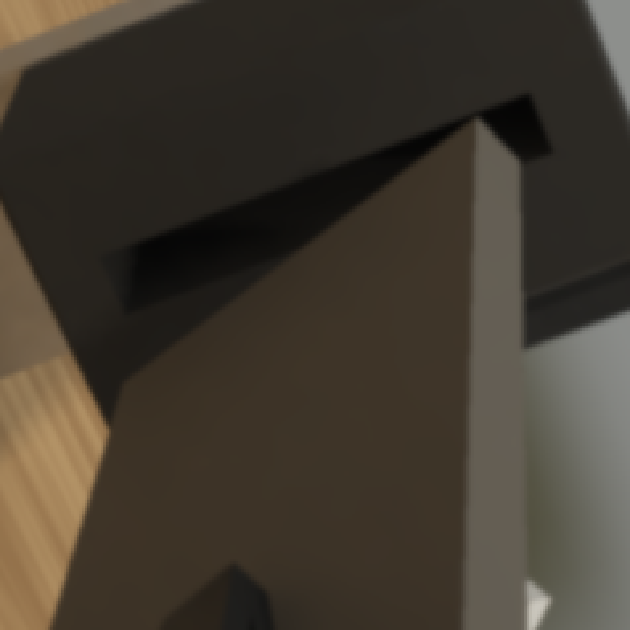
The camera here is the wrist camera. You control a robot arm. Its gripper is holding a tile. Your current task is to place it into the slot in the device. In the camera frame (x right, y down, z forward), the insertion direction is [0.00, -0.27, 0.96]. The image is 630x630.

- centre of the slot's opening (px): x=324, y=205
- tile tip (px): x=314, y=275
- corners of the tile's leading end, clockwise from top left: x=123, y=381, x=476, y=116, x=519, y=161, x=166, y=421
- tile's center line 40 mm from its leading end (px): x=266, y=566
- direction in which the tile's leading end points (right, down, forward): [0.10, -0.40, 0.91]
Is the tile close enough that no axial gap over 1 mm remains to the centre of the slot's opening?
no
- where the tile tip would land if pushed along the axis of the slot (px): x=313, y=229
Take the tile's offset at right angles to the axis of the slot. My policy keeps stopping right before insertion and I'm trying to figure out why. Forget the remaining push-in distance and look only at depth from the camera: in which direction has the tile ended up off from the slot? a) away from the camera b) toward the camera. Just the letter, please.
a
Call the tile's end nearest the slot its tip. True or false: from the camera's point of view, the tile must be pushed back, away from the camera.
False
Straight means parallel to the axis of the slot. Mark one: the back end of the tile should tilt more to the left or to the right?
right
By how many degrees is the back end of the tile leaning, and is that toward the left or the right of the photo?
5.9°, toward the left.
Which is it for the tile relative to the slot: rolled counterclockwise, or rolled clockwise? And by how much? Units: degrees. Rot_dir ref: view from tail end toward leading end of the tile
counterclockwise, 20.2 deg
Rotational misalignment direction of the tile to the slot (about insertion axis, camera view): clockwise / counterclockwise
counterclockwise
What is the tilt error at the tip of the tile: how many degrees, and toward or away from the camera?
7.9° toward the camera
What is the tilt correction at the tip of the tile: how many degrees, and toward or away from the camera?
7.9° away from the camera
